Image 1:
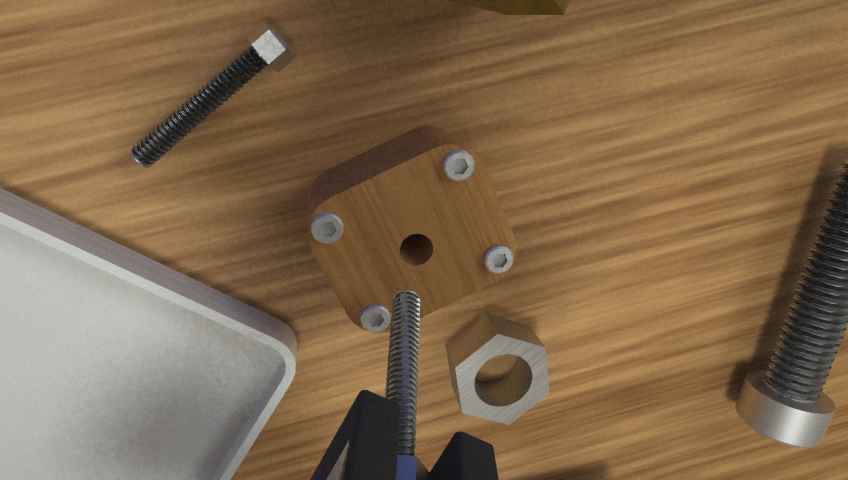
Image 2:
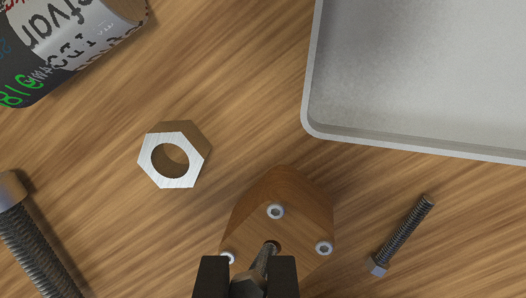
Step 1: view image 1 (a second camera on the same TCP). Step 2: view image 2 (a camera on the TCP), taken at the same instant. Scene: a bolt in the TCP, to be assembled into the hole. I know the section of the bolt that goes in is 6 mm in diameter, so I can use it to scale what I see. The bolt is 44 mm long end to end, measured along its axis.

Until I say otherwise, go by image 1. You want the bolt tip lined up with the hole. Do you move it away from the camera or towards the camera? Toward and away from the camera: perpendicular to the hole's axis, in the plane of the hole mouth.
towards
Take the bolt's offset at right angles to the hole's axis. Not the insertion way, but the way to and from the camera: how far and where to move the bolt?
5.0 mm closer to the camera
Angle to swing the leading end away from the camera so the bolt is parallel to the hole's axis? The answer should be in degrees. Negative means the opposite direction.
+19
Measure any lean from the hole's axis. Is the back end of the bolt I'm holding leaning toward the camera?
No.
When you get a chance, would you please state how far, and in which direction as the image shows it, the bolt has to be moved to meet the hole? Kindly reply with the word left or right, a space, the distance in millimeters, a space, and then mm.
right 5.9 mm
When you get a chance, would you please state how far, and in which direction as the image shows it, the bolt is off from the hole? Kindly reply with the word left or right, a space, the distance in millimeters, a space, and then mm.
left 5.9 mm
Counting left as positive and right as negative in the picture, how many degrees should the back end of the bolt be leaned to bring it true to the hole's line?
-17°
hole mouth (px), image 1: (416, 249)
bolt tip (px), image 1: (406, 298)
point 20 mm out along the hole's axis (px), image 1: (432, 284)
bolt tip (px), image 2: (269, 250)
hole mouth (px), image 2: (271, 247)
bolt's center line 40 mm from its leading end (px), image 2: (248, 291)
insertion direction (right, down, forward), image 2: [0.14, -0.42, 0.90]
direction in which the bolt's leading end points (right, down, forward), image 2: [0.15, 0.00, 0.99]
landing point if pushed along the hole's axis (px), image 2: (272, 231)
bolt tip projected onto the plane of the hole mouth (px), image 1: (399, 278)
